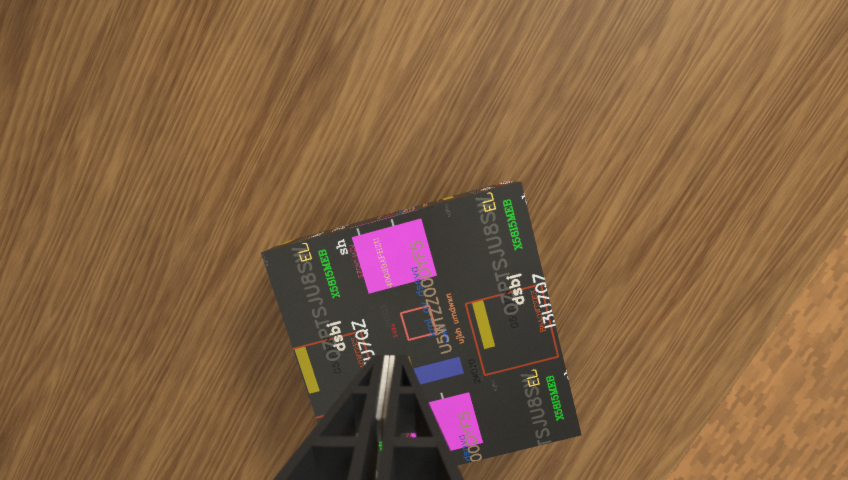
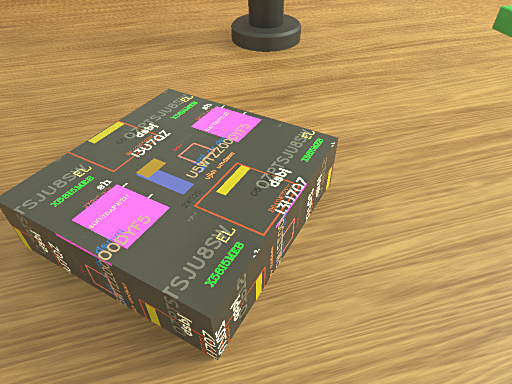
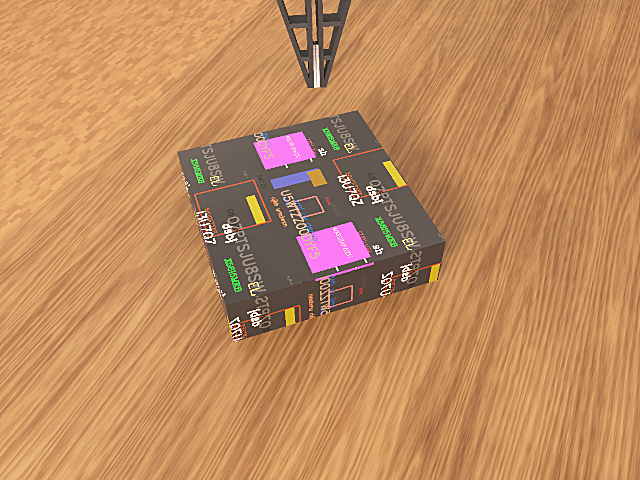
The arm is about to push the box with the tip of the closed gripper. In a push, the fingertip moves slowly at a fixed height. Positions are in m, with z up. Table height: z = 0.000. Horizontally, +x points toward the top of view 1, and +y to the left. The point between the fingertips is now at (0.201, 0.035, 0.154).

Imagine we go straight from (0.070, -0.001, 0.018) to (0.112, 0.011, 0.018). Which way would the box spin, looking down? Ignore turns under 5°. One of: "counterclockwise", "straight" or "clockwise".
straight
